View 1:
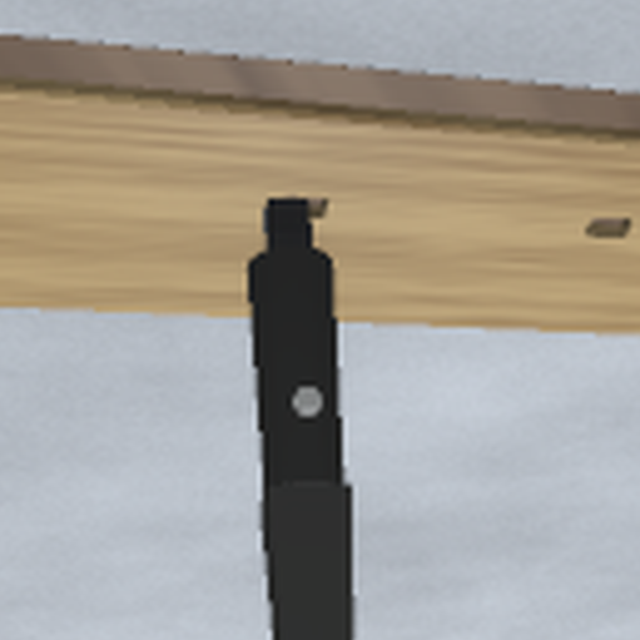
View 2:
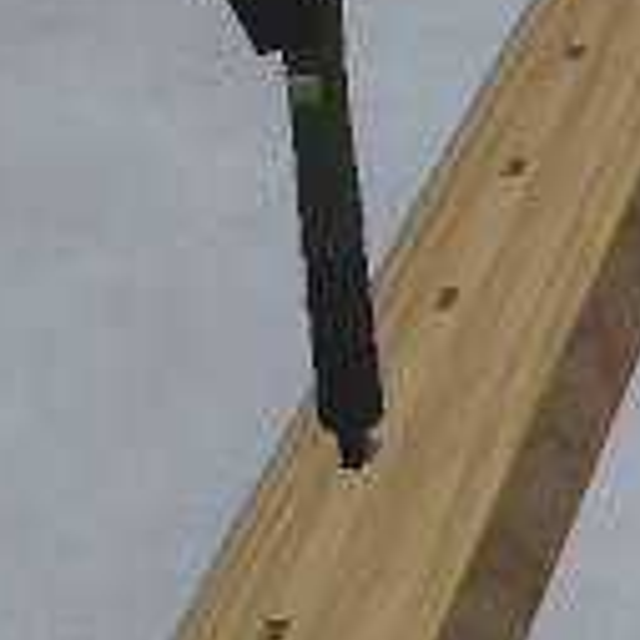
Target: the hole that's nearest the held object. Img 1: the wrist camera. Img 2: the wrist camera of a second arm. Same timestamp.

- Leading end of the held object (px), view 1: (286, 205)
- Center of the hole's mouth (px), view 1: (303, 208)
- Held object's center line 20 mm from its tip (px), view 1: (299, 419)
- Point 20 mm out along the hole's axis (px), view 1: (324, 402)
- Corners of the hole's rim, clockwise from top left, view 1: (283, 196), (330, 199), (323, 219), (276, 216)
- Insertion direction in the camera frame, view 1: [-0.14, -0.72, 0.68]
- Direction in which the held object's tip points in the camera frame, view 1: [-0.11, -0.81, 0.57]
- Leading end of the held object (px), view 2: (355, 459)
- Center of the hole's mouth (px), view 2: (366, 452)
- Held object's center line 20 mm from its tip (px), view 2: (339, 298)
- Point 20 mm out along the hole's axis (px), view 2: (324, 290)
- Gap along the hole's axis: 0 mm
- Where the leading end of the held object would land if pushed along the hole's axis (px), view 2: (356, 461)
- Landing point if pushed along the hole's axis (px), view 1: (286, 202)
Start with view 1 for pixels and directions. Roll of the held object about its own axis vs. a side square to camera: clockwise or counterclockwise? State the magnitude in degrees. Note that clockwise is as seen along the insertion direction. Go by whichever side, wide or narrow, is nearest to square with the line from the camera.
Unclear from this view: probably between 35.0 deg clockwise and 6.0 deg counterclockwise. A closer look or another angle would help.
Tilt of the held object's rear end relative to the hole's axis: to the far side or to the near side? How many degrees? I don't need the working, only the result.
7.9 deg to the far side
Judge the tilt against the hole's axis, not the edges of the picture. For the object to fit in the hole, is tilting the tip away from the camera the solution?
Yes
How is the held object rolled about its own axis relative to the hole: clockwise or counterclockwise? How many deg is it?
Unclear from this view: somewhere between 13.0 deg clockwise and 22.0 deg counterclockwise. I'd look again from closer, or from another side.
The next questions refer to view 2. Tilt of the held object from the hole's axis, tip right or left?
Left
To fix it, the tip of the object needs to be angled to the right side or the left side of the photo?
It needs to be angled to the right side.
